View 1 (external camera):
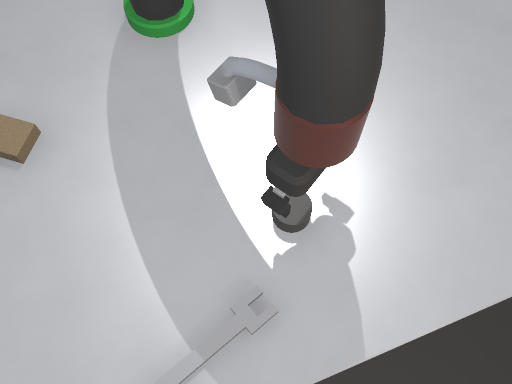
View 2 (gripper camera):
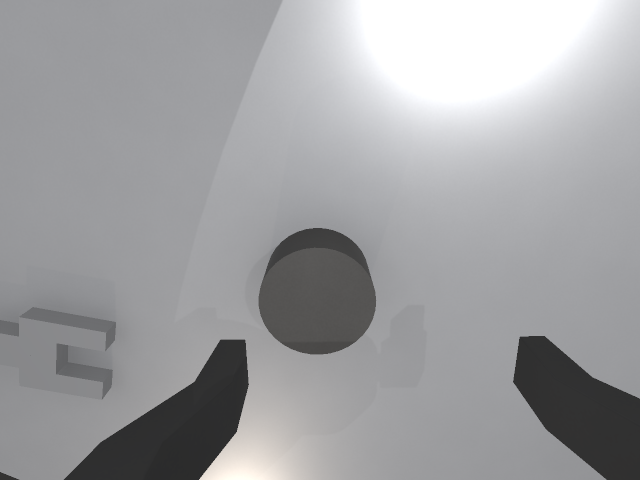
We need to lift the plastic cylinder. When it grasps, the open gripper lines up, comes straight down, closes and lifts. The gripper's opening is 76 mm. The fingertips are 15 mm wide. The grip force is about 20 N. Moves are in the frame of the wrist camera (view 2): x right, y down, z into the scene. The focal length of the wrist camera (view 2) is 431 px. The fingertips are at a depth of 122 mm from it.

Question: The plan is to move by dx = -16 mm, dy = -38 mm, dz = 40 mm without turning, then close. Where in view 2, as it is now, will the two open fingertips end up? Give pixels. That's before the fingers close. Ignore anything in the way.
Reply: (222, 232) and (424, 230)

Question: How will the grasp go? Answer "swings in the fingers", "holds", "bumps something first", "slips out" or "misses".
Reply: slips out

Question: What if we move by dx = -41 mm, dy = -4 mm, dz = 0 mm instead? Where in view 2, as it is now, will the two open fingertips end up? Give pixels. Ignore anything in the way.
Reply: (103, 347) and (372, 344)

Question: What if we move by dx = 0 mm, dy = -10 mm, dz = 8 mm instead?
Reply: (251, 321) and (503, 318)

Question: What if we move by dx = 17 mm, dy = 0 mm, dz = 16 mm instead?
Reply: (308, 348) and (546, 346)

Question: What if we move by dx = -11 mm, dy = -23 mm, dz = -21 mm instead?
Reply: (185, 290) and (512, 286)

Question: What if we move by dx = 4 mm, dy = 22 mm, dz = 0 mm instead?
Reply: (259, 440) and (528, 437)
